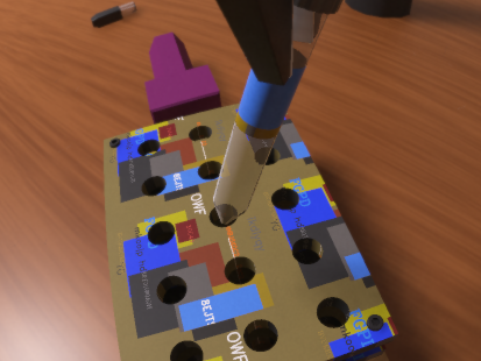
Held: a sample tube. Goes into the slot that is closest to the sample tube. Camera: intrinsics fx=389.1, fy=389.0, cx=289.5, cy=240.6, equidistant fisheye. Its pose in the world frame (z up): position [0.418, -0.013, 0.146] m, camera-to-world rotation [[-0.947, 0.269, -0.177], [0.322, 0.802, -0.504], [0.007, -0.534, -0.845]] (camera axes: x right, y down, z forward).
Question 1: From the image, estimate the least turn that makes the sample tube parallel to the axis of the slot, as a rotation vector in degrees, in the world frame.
[3, 18, 0]
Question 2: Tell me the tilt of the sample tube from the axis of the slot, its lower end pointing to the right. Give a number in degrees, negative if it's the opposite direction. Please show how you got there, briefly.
Lower end at (224, 220)
50 mm back along its center line: (288, 41)
If it were straight, that would be at (188, 39)
The difference has a component of 98.8 px to the right
At about 6.22 px/mm, that's 98.8 / 6.22 = 15.9 mm
Its top leans asin(15.9 / 50) = 19° that way, so its lower end points to the left
Answer: -19
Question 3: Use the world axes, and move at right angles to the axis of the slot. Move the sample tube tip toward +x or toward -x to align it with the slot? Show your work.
Move to the right ≈ 1.1 mm, along [-1.00, 0.06, 0.00]
Move away from the viewer ≈ 0.4 mm, along [-0.06, -1.00, 0.00]
x: 1.1 × -1.0 + 0.4 × -0.06 = -1.1 mm
Answer: -x
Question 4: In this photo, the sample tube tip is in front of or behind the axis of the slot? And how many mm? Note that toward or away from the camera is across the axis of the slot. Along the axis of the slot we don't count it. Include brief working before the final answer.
Lower end at (224, 220), slot at (240, 270)
Gap along the axis ≈ 27.5 mm
Pushed straight in, it lands at (236, 272)
Its miss has a component of 1.1 px toward the viewer
Scale that way ≈ 2.82 px/mm
Offset = 1.1 / 2.82 = 0.4 mm
Answer: In front, 0.4 mm
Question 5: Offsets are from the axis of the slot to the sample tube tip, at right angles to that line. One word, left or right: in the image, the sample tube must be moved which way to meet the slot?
right
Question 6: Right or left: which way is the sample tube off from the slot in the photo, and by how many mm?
Left, 1.1 mm
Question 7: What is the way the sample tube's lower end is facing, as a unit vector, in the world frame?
[0.32, -0.05, -0.95]
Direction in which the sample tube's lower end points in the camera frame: [-0.32, 0.55, 0.77]
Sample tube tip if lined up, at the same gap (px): (228, 218)
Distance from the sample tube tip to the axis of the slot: 1.2 mm
